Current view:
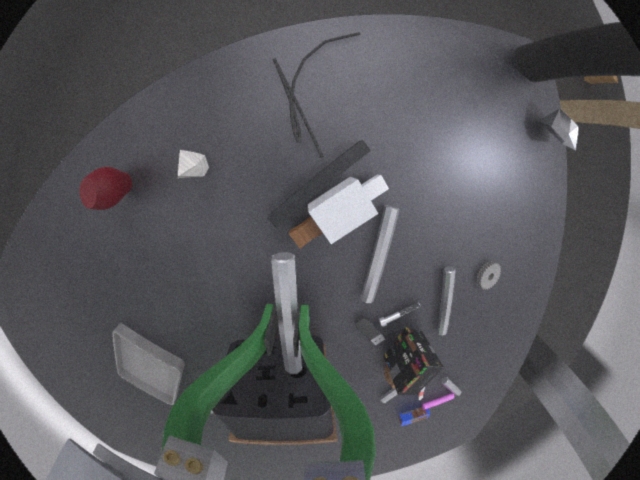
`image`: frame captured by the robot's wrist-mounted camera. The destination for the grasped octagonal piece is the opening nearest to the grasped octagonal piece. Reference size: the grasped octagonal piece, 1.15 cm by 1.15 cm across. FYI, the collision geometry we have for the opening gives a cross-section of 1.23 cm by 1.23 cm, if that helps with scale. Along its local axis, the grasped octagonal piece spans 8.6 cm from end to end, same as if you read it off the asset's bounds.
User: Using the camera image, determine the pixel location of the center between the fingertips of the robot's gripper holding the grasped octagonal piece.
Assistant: [288, 310]

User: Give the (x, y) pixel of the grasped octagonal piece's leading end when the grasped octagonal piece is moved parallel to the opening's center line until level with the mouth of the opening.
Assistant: [294, 372]

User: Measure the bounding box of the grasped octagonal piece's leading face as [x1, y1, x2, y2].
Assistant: [286, 362, 300, 373]

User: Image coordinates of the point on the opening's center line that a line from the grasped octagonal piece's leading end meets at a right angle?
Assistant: [296, 366]

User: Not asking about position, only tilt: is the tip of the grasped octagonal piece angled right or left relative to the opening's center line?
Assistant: Left

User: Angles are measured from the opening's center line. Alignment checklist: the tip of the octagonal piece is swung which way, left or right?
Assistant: left

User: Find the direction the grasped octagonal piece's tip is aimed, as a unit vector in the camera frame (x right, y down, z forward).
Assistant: [0.00, 0.94, 0.34]

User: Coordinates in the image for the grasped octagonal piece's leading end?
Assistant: [293, 367]

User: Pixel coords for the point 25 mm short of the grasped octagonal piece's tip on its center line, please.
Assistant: [290, 343]

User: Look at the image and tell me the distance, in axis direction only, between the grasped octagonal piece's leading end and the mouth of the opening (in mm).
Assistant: 6.0

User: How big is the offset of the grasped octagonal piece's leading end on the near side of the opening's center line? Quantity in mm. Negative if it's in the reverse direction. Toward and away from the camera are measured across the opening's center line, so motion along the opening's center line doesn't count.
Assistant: +0.8

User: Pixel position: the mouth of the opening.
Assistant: [297, 371]

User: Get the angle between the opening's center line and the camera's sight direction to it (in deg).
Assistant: 38
